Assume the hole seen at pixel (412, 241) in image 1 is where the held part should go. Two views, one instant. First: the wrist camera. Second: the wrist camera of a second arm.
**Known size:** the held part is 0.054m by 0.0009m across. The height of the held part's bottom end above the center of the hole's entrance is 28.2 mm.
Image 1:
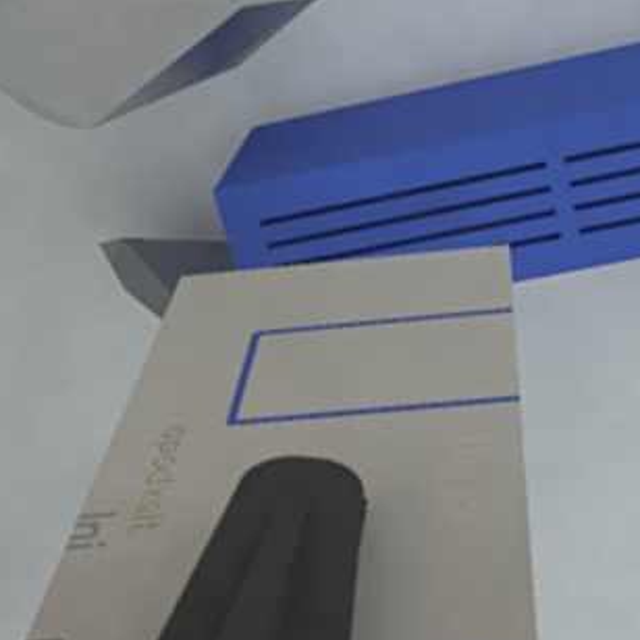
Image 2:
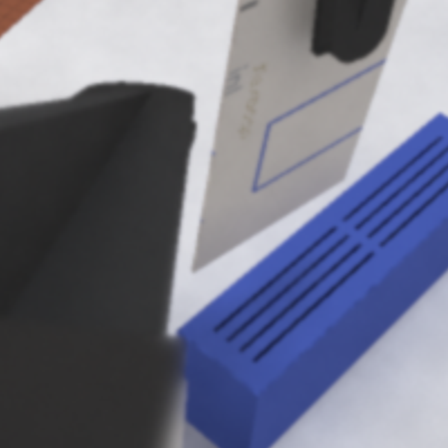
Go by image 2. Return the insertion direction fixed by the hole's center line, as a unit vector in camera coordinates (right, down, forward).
[-0.06, 0.65, 0.76]
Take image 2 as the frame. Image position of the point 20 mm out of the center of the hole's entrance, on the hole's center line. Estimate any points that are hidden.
x=313, y=248
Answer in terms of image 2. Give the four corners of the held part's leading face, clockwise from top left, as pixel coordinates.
x=195, y=269, x=338, y=180, x=340, y=182, x=197, y=271
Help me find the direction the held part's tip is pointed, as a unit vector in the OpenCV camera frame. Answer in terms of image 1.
[0.03, -0.47, 0.88]
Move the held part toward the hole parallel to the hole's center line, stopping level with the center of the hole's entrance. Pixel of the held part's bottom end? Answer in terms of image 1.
x=361, y=202
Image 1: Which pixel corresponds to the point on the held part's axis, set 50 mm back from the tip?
x=308, y=450
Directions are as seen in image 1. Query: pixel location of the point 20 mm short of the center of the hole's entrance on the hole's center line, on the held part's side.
x=405, y=285
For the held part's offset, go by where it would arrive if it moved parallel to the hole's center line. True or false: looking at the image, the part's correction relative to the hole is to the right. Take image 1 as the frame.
True
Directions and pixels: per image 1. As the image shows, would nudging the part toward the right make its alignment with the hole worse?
No
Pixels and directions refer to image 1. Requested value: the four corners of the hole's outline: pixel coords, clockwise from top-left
x=276, y=264, x=550, y=209, x=551, y=216, x=278, y=271
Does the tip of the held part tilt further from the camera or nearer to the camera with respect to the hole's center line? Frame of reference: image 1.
Nearer
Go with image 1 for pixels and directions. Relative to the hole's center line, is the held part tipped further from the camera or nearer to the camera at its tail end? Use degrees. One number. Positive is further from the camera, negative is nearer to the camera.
5
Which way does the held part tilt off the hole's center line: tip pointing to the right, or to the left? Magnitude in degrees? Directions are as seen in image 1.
Left, 2°
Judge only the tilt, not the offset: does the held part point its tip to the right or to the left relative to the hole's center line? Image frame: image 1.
Left
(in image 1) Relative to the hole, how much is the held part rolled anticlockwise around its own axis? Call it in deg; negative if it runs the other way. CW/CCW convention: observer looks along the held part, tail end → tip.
-6
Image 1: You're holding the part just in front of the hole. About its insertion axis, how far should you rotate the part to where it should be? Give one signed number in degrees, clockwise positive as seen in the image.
-6°
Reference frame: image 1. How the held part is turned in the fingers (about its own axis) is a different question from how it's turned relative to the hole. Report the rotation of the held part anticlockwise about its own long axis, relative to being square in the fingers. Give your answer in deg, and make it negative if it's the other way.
11
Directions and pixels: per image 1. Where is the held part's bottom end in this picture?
x=343, y=262
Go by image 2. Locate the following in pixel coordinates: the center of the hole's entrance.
x=303, y=294
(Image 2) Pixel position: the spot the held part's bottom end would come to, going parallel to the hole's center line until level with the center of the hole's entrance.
x=261, y=290
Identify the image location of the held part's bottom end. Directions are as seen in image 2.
x=271, y=223
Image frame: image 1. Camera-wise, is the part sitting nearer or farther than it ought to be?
nearer
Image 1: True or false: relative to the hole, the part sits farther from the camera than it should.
False
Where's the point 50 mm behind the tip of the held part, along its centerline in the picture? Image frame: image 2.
x=310, y=80
